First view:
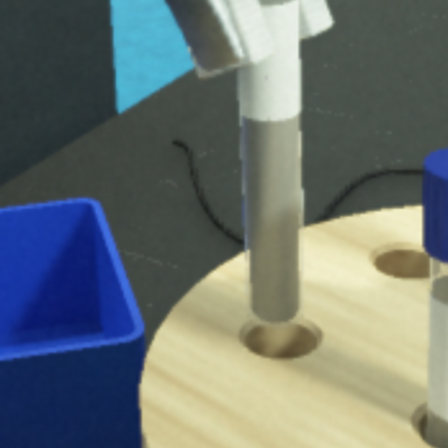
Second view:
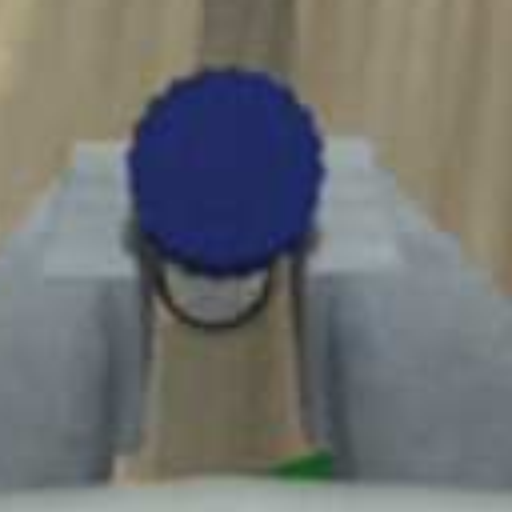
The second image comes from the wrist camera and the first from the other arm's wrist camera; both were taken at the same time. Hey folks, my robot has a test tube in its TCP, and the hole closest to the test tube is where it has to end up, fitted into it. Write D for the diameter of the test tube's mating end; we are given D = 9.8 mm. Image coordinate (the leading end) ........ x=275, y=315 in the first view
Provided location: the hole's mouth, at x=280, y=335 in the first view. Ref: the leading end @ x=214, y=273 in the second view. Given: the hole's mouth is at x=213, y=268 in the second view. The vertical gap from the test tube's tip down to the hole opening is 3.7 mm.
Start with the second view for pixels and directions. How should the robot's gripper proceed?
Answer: It's lined up and straight, so push it straight in.

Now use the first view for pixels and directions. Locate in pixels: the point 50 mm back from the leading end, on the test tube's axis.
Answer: x=267, y=39

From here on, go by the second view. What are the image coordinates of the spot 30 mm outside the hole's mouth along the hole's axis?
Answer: x=213, y=236

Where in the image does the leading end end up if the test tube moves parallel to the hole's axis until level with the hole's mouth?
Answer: x=214, y=276

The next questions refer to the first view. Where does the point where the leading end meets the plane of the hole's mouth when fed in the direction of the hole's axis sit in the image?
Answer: x=276, y=334

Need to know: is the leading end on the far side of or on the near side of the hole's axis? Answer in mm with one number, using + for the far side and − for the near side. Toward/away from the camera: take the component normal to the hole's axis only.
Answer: 0.5
